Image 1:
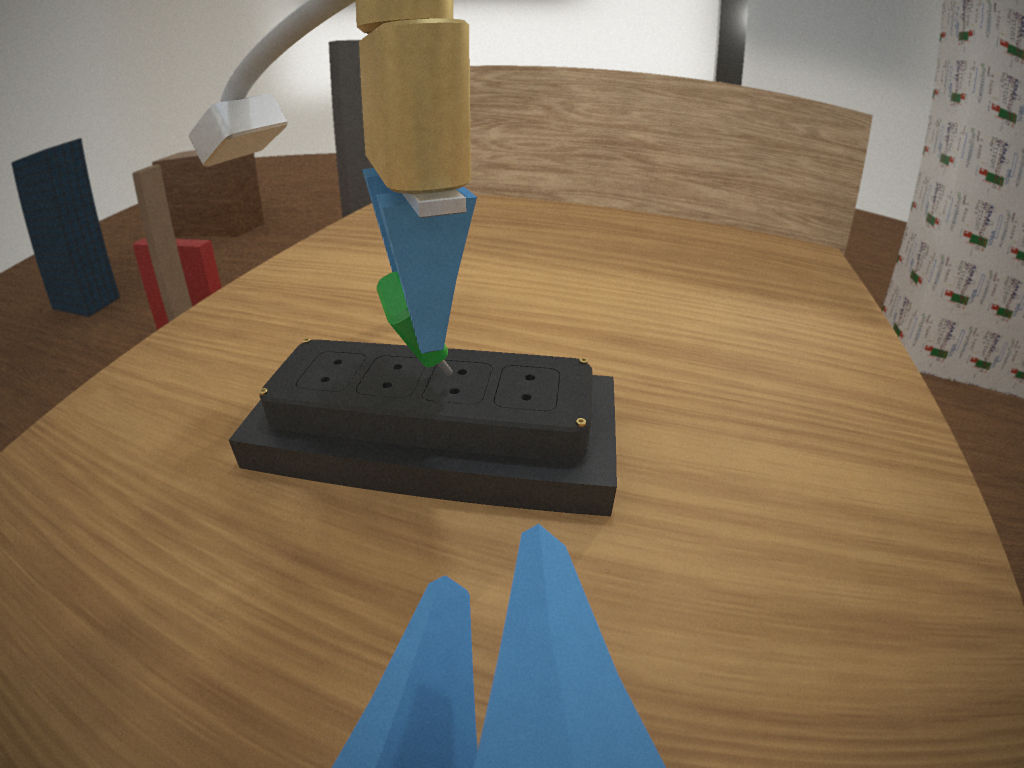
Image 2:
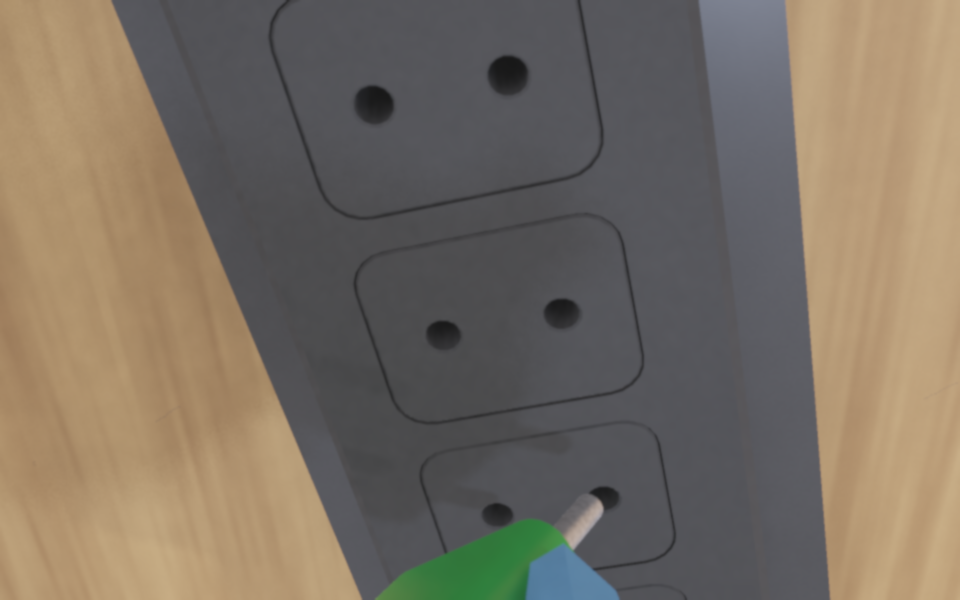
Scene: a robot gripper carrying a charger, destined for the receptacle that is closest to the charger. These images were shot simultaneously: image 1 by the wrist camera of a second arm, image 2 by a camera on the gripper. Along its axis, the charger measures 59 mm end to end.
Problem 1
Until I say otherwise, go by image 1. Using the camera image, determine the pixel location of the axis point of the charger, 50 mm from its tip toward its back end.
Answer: (401, 305)
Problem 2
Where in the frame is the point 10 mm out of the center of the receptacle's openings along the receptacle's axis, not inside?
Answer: (457, 365)
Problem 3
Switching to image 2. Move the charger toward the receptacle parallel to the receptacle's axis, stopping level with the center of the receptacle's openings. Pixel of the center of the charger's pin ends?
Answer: (544, 474)
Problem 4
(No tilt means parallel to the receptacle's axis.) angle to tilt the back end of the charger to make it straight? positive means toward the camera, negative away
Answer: -13°
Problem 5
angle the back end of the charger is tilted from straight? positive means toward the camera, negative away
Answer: +13°
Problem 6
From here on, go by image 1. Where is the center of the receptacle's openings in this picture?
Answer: (458, 380)
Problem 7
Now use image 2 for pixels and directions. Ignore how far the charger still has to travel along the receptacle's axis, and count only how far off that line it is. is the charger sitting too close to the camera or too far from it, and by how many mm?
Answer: too close to the camera, 8 mm
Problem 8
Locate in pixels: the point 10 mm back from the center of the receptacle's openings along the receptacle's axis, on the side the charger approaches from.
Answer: (551, 549)
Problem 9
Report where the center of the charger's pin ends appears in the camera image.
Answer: (547, 524)
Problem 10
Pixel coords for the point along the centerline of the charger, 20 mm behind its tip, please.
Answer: (486, 591)
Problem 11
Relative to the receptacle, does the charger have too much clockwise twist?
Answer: No.
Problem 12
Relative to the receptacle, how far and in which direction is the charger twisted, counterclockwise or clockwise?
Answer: It's twisted 28° counterclockwise.
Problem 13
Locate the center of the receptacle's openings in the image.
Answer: (549, 508)
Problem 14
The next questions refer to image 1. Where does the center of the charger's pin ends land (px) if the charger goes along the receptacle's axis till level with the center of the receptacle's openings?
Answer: (445, 379)
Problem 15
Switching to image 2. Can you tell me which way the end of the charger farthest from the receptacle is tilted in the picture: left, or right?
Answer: Left
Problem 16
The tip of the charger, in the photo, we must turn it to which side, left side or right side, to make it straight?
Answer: left
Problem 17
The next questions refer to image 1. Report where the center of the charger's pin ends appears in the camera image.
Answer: (443, 361)
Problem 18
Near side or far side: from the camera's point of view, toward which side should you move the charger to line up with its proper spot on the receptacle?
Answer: Near side
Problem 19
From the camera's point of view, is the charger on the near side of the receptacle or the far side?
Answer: The far side.
